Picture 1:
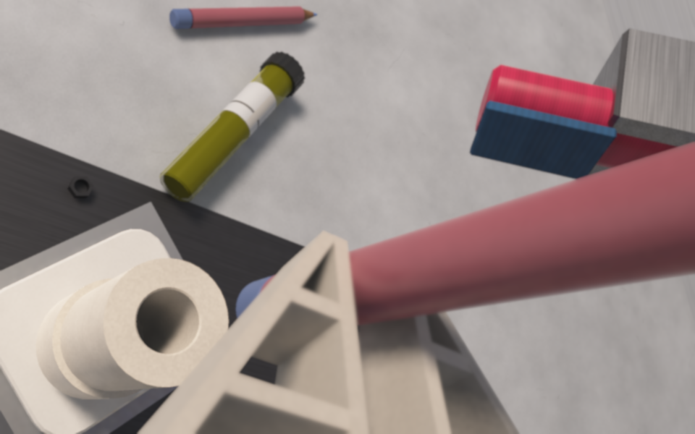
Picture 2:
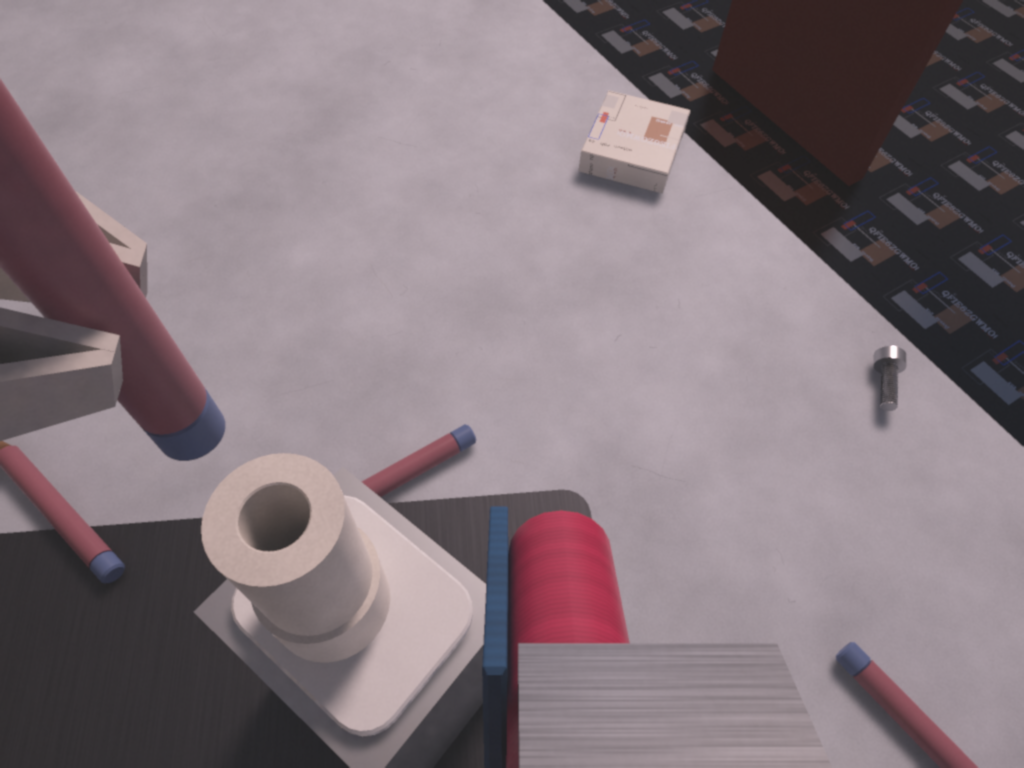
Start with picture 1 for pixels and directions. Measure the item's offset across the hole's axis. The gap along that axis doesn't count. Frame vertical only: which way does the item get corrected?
Toward the top
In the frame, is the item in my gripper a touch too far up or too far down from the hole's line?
down
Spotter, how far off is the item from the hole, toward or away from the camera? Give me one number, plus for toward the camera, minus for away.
-1.1 mm
